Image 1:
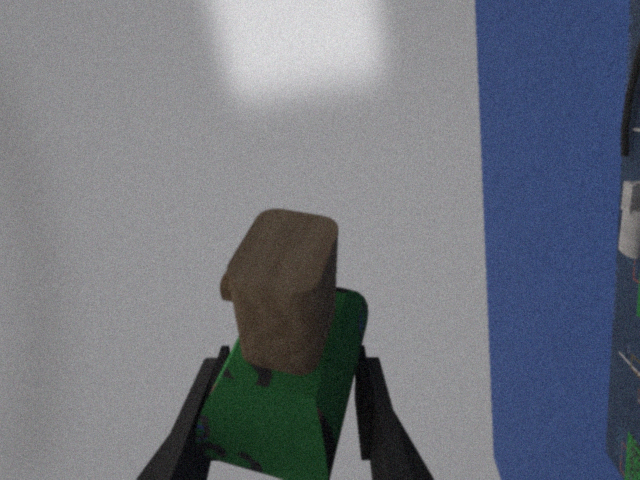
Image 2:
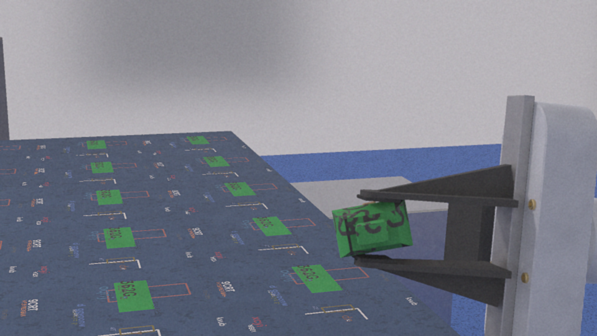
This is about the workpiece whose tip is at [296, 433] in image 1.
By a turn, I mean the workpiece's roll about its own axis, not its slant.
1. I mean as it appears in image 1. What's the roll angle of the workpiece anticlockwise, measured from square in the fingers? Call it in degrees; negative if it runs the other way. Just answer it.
-15
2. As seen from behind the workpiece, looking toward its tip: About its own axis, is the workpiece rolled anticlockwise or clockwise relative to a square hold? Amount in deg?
15° clockwise
